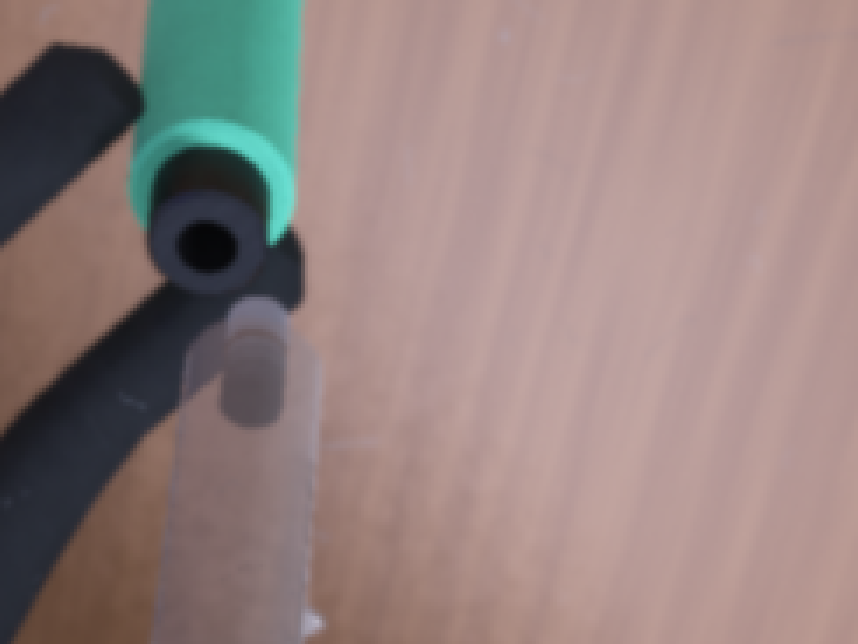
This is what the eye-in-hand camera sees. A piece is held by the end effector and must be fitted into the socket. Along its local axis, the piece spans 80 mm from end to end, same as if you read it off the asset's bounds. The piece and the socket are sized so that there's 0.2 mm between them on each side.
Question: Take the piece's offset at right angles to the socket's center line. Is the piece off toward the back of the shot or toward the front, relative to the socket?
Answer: Toward the front
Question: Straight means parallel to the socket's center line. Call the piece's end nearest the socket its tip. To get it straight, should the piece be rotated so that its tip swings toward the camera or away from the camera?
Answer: Away from the camera
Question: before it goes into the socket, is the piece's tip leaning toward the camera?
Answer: yes
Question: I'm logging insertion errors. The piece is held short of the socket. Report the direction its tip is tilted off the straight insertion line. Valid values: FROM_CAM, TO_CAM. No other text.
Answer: TO_CAM
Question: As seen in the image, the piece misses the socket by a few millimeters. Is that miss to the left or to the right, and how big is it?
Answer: To the right, 3.6 mm
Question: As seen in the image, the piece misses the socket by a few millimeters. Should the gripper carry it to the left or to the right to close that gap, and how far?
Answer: To the left, 3.6 mm
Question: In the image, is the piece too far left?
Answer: No
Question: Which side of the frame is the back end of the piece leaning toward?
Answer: Left
